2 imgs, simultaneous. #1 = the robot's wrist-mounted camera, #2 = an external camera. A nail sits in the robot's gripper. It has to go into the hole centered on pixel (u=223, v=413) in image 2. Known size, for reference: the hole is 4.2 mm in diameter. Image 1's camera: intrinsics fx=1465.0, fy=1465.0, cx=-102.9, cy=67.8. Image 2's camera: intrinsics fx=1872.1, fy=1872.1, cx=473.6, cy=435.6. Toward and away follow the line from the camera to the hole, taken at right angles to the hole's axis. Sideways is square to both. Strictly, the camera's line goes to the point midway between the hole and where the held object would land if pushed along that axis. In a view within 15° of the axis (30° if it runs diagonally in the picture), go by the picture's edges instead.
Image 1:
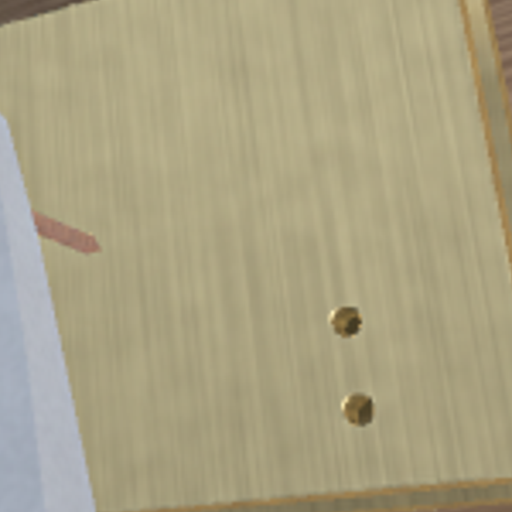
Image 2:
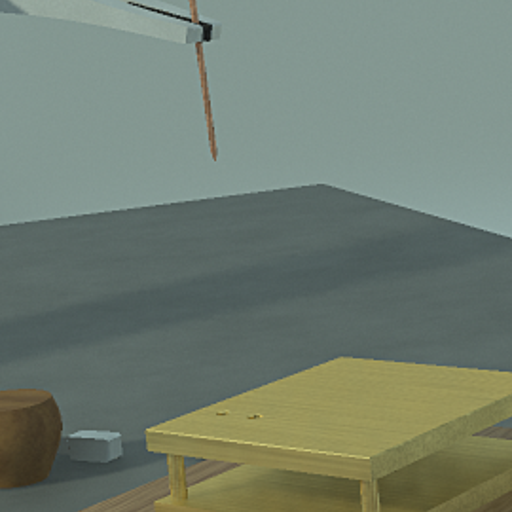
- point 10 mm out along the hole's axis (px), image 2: [219, 381]
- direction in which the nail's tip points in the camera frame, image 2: [0.11, 0.97, 0.23]
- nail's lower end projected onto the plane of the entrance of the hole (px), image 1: [333, 375]

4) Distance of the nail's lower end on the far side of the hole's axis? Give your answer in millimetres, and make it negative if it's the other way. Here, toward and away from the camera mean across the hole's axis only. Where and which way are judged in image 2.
-1.4

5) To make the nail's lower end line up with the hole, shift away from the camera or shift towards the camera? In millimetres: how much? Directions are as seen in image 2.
away, 1.4 mm
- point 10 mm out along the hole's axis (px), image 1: [336, 398]
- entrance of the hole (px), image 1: [358, 409]
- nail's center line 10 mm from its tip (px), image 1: [54, 230]
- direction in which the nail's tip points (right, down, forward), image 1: [0.54, 0.28, 0.79]

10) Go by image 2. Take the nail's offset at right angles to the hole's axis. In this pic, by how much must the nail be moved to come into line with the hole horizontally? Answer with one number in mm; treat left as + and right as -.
+5.7 mm

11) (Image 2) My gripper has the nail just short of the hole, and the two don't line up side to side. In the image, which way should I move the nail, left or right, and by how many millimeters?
Left, 5.7 mm

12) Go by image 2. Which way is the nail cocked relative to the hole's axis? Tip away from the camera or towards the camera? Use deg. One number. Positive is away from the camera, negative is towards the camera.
-2

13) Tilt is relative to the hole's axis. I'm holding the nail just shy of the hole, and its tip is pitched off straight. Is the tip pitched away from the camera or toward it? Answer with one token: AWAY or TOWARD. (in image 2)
TOWARD
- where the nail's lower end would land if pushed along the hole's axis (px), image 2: [242, 412]
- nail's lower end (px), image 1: [100, 249]
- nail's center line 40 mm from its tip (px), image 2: [195, 22]
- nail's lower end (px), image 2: [215, 161]

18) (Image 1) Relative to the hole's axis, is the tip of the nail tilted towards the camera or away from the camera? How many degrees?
away, 1°
